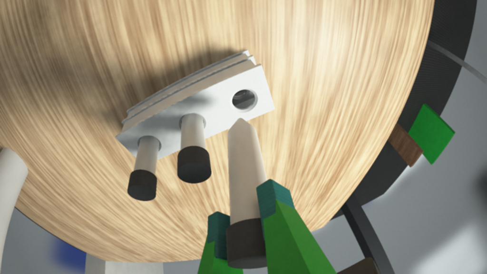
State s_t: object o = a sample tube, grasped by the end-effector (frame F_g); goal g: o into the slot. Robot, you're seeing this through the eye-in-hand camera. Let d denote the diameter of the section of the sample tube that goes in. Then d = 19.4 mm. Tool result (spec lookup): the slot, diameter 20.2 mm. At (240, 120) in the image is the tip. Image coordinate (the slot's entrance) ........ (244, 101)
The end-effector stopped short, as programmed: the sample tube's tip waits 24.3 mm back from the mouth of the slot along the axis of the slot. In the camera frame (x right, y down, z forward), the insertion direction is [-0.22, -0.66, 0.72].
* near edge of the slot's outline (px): (240, 91)
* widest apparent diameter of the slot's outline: 24 px
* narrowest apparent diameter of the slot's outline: 20 px
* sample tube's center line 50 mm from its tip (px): (246, 172)
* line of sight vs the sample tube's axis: 33 degrees
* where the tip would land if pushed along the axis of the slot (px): (234, 103)
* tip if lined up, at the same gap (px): (251, 117)

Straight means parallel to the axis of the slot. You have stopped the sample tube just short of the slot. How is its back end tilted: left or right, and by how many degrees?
Left, 6°

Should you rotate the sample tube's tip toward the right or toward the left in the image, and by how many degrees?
Toward the left, 6°

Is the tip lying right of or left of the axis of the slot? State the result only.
left

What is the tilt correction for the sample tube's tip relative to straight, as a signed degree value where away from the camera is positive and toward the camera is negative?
-7°

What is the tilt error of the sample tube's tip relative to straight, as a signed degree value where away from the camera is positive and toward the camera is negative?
+7°
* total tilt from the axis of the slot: 9 degrees
